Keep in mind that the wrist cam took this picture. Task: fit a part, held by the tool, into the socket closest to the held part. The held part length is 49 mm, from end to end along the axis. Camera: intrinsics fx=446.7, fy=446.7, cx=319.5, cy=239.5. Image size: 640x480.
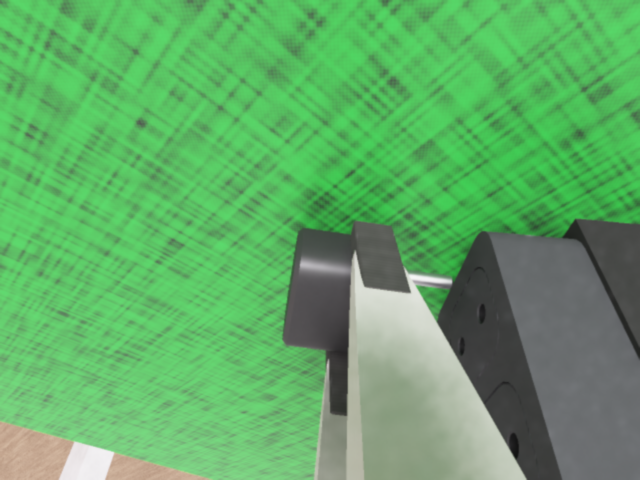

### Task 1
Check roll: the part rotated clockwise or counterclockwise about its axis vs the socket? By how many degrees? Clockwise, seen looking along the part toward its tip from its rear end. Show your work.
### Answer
Across its tip, its midline runs from [431, 333] to [452, 277]
Matched to the socket, that would run from [429, 325] to [455, 285]
So it's rolled about 17° counterclockwise
Answer: 17° counterclockwise
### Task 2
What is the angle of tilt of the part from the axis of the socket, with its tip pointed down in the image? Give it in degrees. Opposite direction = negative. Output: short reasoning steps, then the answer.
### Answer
Tip at [441, 306]
30 mm back along its center line: [350, 294]
If it were straight, that would be at [349, 298]
The difference has a component of 4.2 px up in the image
At about 3.16 px/mm, that's 4.2 / 3.16 = 1.3 mm
Its rear end leans asin(1.3 / 30) = 2° that way, so its tip points down in the image
Answer: 2
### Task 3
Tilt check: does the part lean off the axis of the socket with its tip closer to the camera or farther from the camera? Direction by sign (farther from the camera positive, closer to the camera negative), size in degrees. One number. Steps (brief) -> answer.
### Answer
If it were straight, the part would be seen about 73° from end-on
It's seen about 69° from end-on
Its rear end leans 73 - 69 = 4° closer to the camera, so its tip points farther from the camera
Answer: 4
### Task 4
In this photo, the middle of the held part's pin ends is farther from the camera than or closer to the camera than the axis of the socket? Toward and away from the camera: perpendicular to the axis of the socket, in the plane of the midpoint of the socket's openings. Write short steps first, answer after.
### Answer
Tip at [441, 306], socket at [470, 330]
Gap along the axis ≈ 8.1 mm
Pushed straight in, it lands at [466, 308]
Its miss has a component of 5.1 px farther from the camera
Scale that way ≈ 1.16 px/mm
Offset = 5.1 / 1.16 = 4.4 mm
Answer: farther
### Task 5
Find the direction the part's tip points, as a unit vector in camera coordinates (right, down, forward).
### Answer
[0.99, 0.14, 0.08]
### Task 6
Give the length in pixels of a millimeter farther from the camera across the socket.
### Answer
1.2
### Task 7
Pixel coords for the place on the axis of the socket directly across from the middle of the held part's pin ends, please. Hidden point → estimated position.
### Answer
[445, 328]
